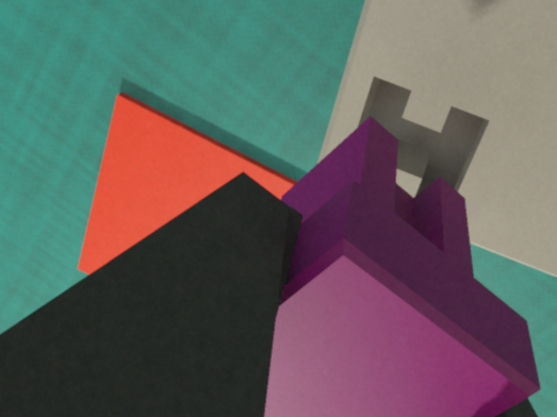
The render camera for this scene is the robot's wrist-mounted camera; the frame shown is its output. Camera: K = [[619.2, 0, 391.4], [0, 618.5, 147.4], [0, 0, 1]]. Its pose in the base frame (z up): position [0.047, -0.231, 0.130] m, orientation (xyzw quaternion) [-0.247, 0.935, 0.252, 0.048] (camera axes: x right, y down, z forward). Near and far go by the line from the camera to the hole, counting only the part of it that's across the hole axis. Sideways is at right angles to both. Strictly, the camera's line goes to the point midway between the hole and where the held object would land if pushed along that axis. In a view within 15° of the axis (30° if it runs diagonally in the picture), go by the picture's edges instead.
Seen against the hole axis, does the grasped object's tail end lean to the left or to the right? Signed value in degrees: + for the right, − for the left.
+11
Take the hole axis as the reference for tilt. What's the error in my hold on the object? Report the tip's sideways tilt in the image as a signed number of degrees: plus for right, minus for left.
-11°
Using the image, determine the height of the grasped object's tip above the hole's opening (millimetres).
21.4 mm
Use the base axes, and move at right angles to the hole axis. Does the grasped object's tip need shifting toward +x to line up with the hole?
No
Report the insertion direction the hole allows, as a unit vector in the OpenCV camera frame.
[0.21, -0.45, 0.87]
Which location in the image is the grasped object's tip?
(373, 195)
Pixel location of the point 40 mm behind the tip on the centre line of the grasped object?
(352, 386)
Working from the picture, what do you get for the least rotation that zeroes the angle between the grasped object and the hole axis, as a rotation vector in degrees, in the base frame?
[-2, 11, 0]
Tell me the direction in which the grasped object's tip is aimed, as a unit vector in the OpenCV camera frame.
[0.04, -0.51, 0.86]
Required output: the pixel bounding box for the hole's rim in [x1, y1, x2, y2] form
[343, 80, 487, 211]
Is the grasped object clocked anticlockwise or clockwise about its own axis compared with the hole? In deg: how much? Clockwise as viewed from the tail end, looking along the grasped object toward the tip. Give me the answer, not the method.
Clockwise, 27°
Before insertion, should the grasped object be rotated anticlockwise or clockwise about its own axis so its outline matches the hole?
Anticlockwise
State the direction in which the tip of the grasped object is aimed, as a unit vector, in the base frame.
[0.19, 0.03, -0.98]
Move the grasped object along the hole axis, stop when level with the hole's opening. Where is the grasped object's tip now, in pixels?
(398, 141)
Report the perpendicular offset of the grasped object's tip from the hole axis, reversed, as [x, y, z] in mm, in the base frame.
[-3.2, -0.1, 0.0]
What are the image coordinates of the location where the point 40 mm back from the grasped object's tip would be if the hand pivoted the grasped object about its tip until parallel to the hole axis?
(292, 367)
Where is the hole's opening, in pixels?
(412, 148)
